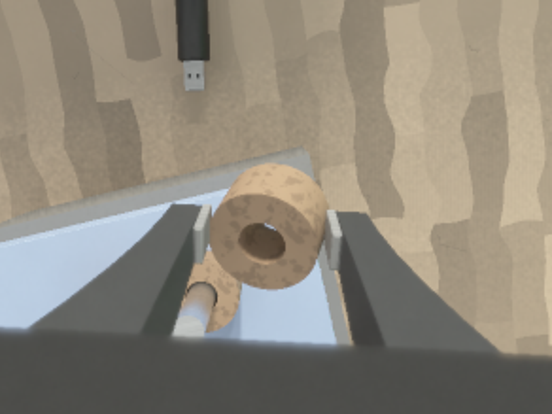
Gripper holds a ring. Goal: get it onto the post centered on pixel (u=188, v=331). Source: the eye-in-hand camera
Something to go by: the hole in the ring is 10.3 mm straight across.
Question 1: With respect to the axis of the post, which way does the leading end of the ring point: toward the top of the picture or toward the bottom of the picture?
up
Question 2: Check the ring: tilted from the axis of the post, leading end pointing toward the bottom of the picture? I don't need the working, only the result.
no
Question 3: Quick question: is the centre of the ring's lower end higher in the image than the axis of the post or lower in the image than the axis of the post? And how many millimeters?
higher, 34.6 mm
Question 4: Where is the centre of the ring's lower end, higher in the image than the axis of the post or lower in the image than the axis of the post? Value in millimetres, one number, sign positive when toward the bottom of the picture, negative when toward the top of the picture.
-34.6
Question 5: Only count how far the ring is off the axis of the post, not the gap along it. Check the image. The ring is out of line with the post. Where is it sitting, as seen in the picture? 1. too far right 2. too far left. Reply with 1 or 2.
1
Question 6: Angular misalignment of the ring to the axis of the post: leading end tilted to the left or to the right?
right
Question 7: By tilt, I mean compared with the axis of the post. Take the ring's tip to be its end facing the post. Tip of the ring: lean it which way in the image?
Left
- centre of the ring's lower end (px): [277, 210]
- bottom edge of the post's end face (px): [188, 346]
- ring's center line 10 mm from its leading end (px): [266, 233]
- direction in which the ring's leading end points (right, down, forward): [0.27, -0.56, 0.78]
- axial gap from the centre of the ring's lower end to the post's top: 14.6 mm
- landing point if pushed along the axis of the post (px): [277, 202]
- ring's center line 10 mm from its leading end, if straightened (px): [278, 218]
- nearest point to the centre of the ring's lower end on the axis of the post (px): [180, 351]
